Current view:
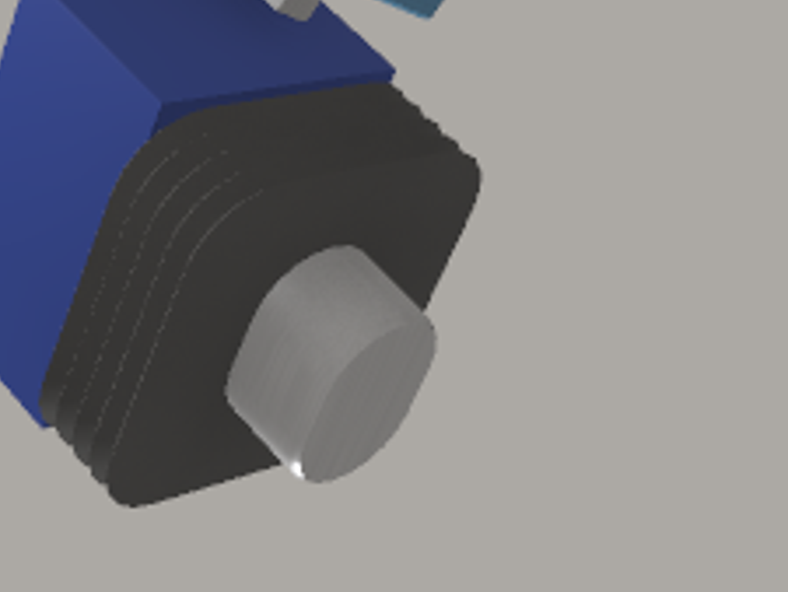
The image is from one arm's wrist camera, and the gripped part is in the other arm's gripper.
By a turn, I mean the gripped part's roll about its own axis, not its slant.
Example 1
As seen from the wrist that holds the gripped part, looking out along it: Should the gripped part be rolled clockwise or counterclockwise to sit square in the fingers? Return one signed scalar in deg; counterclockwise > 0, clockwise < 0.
22
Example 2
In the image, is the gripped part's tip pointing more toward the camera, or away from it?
toward
